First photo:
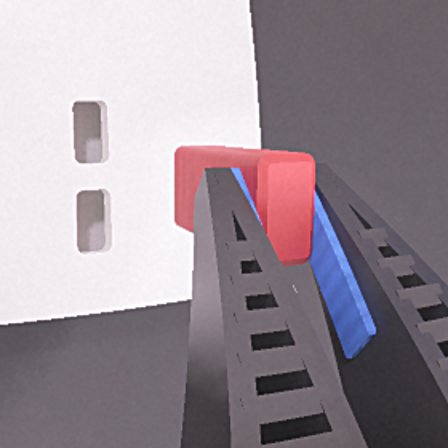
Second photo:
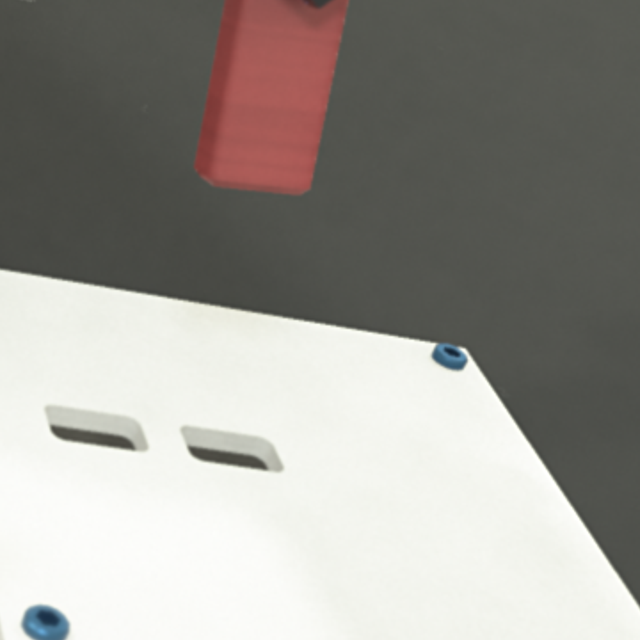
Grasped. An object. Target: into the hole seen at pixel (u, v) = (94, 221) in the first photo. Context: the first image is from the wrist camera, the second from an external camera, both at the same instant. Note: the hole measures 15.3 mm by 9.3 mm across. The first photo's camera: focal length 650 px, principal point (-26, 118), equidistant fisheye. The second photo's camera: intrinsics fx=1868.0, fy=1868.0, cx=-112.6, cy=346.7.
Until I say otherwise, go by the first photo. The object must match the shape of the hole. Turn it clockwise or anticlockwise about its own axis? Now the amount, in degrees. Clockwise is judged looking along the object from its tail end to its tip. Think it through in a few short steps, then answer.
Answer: Across its tip, its midline runs from (194, 220) to (194, 150)
Matched to the hole, that would run from (194, 220) to (194, 150)
So it's rolled about 0°
Answer: 0°

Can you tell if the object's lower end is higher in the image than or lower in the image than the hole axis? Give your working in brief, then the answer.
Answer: Tip at (194, 185), hole at (94, 221)
Gap along the axis ≈ 42.3 mm
Pushed straight in, it lands at (92, 185)
Its miss has a component of 36.2 px toward the top of the picture
Scale that way ≈ 4.21 px/mm
Offset = 36.2 / 4.21 = 8.6 mm
Answer: Higher

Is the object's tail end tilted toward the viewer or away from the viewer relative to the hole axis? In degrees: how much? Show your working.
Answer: Tip at (194, 185)
30 mm back along its center line: (268, 205)
If it were straight, that would be at (312, 184)
The difference has a component of 36.9 px toward the viewer
At about 5.07 px/mm, that's 36.9 / 5.07 = 7.3 mm
Its tail end leans asin(7.3 / 30) = 14° that way, so its tip points away from the viewer
Answer: 14° toward

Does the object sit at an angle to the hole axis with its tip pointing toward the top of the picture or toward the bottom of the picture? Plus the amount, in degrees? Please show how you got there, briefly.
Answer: Tip at (194, 185)
30 mm back along its center line: (268, 205)
If it were straight, that would be at (312, 184)
The difference has a component of 23.7 px toward the bottom of the picture
At about 7.26 px/mm, that's 23.7 / 7.26 = 3.3 mm
Its tail end leans asin(3.3 / 30) = 6° that way, so its tip points toward the top of the picture
Answer: 6° up
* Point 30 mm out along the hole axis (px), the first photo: (160, 229)
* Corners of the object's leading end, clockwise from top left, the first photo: (177, 151), (211, 150), (210, 219), (177, 221)
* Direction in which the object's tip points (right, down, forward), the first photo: [-0.02, 0.01, 1.00]
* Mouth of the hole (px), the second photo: (96, 428)
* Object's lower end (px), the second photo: (250, 185)
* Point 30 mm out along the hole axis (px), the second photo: (162, 252)
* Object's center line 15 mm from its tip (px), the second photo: (271, 75)
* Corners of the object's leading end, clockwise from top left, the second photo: (198, 175), (285, 184), (302, 195), (213, 186)
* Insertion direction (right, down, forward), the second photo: [-0.24, 0.83, 0.50]
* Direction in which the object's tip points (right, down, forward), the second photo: [-0.13, 0.95, 0.29]
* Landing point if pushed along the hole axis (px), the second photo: (151, 436)
